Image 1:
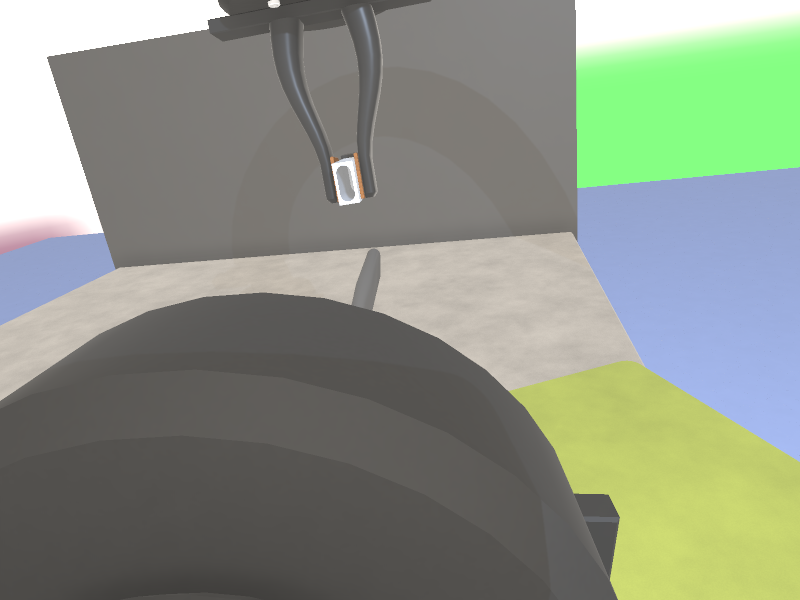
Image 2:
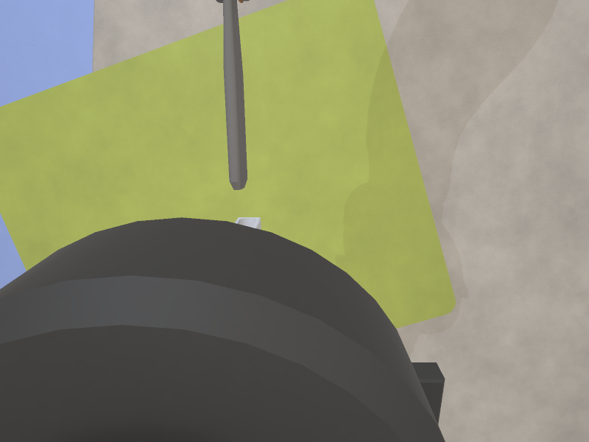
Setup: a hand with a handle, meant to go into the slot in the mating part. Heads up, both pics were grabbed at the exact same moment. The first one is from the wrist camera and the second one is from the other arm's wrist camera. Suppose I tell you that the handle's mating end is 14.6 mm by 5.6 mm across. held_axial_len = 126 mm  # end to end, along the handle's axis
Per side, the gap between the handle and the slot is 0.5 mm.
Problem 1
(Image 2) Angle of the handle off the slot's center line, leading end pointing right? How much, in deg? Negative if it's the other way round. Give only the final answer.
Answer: 0.9

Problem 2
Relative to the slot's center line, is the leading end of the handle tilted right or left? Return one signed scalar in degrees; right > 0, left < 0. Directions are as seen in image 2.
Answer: 0.9

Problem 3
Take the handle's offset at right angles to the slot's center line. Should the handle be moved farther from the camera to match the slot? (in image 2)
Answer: No

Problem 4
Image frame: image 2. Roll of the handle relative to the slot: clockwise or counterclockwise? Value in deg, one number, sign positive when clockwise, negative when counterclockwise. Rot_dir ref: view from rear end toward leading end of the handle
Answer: 9.3

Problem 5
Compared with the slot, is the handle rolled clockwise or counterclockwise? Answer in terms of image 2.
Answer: Clockwise
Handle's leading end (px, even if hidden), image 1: (374, 262)
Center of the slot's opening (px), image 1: (345, 183)
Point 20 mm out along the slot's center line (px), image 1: (338, 189)
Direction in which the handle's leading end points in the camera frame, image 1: [0.03, -0.32, 0.95]
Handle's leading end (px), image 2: (239, 188)
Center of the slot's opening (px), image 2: (246, 222)
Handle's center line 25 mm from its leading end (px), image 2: (236, 132)
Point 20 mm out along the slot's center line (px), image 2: (245, 169)
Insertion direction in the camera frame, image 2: [0.00, 0.98, 0.22]
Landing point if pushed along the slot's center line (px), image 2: (239, 205)
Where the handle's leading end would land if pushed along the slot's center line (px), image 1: (376, 258)
